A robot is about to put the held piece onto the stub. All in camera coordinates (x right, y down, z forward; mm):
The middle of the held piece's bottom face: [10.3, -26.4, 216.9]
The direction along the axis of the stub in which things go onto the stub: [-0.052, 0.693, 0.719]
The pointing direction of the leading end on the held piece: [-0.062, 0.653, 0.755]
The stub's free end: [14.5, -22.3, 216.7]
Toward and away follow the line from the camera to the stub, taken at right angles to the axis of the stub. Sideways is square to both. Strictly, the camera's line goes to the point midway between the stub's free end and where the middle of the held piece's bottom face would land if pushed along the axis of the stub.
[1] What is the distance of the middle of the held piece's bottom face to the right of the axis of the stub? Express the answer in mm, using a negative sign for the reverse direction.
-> -5
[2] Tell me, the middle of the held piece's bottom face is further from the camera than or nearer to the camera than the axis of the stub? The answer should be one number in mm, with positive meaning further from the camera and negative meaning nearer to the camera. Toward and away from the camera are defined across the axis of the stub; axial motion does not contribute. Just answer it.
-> 3
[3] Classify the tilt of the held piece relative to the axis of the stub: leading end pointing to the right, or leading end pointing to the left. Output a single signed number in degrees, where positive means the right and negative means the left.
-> -1
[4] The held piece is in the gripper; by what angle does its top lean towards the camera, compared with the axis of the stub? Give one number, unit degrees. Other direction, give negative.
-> 3
